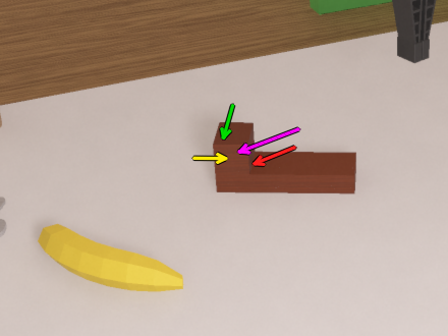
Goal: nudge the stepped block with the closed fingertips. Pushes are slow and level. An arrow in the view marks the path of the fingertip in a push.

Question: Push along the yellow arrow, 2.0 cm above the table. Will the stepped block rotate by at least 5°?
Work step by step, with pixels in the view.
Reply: The push goes from (194, 158) to (225, 158).
In the view, it goes mostly right.
The center of mass is at (272, 165). Projected to the push's height, it's at (272, 158).
The push's line passes through the center of mass.
Pushing right, through the center of mass, slides it with almost no turn.
Answer: No.
